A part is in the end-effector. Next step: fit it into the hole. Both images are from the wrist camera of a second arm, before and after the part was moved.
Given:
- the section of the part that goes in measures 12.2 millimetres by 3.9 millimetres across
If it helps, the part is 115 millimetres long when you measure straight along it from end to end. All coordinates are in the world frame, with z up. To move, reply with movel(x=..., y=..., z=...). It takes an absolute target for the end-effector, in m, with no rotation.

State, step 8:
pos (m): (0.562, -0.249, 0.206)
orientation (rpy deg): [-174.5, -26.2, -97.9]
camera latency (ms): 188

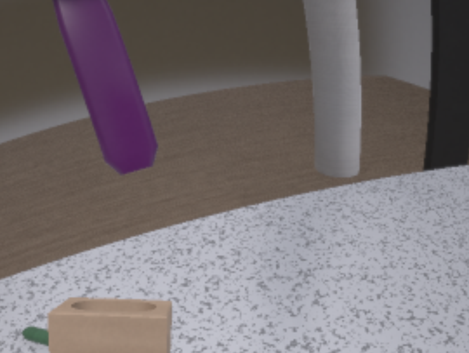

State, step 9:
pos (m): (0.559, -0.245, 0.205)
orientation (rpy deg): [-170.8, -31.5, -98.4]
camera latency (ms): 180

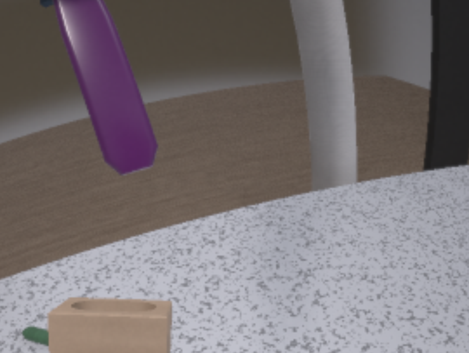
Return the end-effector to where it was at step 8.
movel(x=0.562, y=-0.249, z=0.206)
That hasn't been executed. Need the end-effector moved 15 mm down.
movel(x=0.559, y=-0.245, z=0.190)
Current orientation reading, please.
[-170.8, -31.5, -98.4]
